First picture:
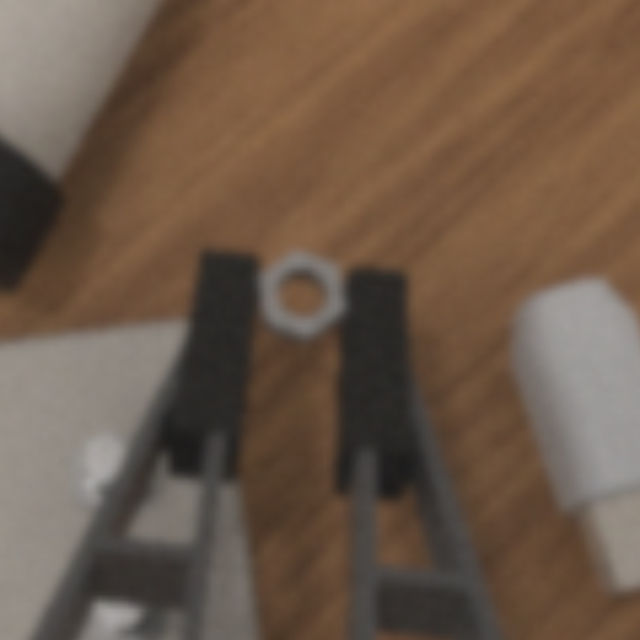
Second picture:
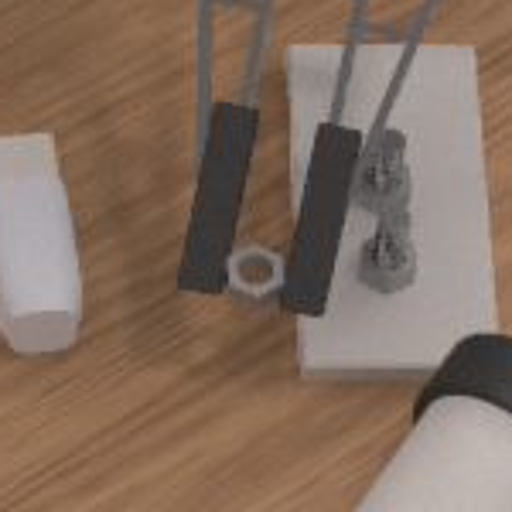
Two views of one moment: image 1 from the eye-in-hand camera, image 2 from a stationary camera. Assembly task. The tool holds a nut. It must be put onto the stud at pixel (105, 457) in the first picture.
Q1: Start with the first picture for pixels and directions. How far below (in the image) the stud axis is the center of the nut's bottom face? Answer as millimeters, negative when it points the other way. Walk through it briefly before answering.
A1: Leading end at (299, 304), stud at (105, 457)
Gap along the axis ≈ 1.1 mm
Pushed straight on, it lands at (299, 307)
Its miss has a component of 154.0 px toward the top of the picture
Scale that way ≈ 8.03 px/mm
Offset = 154.0 / 8.03 = 19.2 mm
Final answer: -19.2
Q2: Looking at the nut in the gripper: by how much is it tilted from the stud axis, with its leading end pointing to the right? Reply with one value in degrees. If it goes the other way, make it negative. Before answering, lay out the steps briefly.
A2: Leading end at (299, 304)
10 mm back along its center line: (305, 281)
If it were straight, that would be at (305, 281)
The difference has a component of 0.0 px to the left
At about 8.52 px/mm, that's 0.0 / 8.52 = 0.0 mm
Its top leans asin(0.0 / 10) = 0° that way
Final answer: 0
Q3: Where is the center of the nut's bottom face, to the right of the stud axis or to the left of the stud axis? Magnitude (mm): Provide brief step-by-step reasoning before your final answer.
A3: Leading end at (299, 304), stud at (105, 457)
Gap along the axis ≈ 1.1 mm
Pushed straight on, it lands at (299, 307)
Its miss has a component of 190.1 px to the right
Scale that way ≈ 8.23 px/mm
Offset = 190.1 / 8.23 = 23.1 mm
Final answer: Right, 23.1 mm
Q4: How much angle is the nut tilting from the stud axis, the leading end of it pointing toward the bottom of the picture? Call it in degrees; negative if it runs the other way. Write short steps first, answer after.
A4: Leading end at (299, 304)
10 mm back along its center line: (305, 281)
If it were straight, that would be at (305, 281)
The difference has a component of 0.0 px toward the bottom of the picture
At about 8.17 px/mm, that's 0.0 / 8.17 = 0.0 mm
Its top leans asin(0.0 / 10) = 0° that way
Final answer: 0
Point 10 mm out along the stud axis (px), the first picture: (99, 442)
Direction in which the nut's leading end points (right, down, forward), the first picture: [-0.07, 0.31, 0.95]
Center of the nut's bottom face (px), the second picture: (253, 286)
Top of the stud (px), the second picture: (395, 218)
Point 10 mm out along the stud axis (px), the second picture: (401, 184)
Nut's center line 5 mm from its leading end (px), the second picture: (255, 270)
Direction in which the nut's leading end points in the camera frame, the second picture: [-0.04, 0.48, 0.88]
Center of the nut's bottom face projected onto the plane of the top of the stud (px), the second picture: (253, 290)
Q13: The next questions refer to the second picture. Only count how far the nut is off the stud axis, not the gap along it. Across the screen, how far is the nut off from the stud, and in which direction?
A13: 22.9 mm to the left
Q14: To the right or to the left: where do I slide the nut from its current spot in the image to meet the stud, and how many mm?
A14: To the right, 22.9 mm
